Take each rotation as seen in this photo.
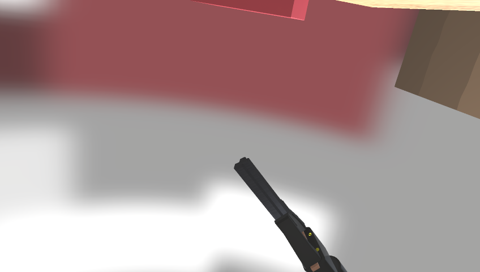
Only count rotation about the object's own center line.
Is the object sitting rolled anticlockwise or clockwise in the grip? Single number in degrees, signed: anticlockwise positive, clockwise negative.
-19
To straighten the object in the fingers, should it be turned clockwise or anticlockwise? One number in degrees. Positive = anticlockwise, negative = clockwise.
19
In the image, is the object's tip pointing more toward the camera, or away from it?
Toward
